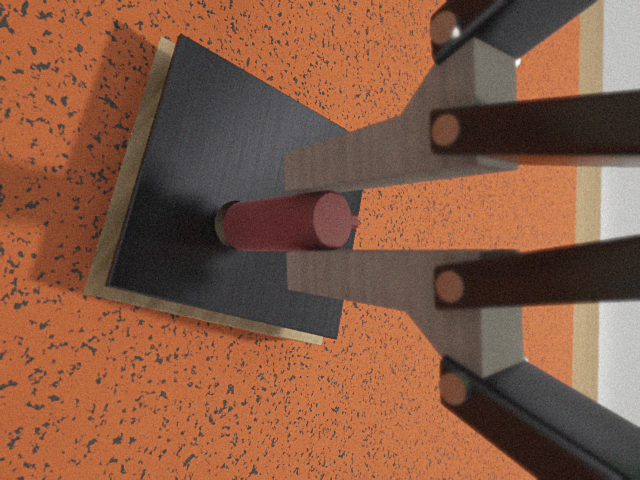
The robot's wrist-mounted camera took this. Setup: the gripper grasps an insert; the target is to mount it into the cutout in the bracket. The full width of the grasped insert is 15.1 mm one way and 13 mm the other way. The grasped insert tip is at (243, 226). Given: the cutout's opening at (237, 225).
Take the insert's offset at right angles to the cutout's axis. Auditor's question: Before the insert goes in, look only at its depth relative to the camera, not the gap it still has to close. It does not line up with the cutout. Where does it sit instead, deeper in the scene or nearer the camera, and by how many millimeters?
Nearer the camera, 1.0 mm
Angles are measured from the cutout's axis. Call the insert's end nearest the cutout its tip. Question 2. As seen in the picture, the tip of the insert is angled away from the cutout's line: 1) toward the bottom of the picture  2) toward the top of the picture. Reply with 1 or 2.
2
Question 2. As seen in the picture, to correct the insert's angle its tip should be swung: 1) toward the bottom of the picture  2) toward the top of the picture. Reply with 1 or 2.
1
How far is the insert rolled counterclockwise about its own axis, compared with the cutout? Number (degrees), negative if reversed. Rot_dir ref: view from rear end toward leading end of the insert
18
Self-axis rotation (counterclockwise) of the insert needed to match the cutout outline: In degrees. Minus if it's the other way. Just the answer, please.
-18
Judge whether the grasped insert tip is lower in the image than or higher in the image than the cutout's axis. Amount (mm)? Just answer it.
lower, 0.6 mm
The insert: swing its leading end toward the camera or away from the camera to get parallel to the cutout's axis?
away
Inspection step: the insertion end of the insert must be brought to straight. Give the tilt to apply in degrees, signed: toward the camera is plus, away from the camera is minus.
-3°
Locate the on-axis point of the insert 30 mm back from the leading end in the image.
(320, 221)
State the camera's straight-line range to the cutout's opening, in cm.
13.5 cm
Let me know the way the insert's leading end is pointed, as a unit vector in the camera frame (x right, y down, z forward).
[-0.68, 0.02, 0.73]
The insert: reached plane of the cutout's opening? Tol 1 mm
no
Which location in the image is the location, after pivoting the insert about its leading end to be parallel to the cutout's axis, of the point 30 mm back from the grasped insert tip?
(313, 213)
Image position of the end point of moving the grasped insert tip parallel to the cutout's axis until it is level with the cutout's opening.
(234, 227)
